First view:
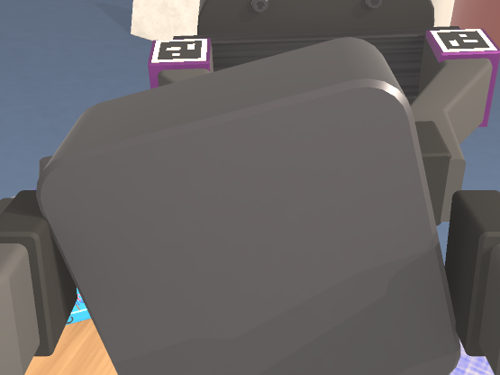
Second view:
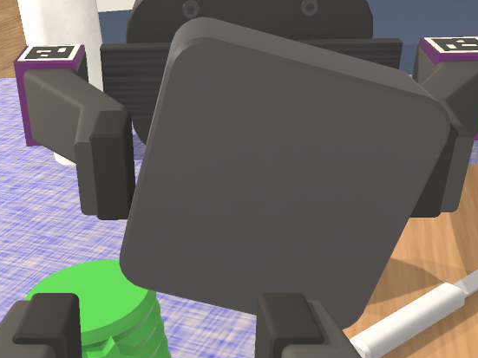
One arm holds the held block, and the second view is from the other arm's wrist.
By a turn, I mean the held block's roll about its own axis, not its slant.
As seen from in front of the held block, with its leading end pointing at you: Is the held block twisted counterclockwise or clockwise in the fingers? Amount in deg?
Clockwise, 16°

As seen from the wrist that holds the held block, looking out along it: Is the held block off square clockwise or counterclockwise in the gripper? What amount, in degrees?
Counterclockwise, 16°

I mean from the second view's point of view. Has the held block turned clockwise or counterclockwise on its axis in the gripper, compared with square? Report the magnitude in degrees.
Clockwise, 16°

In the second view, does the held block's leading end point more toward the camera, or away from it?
Toward
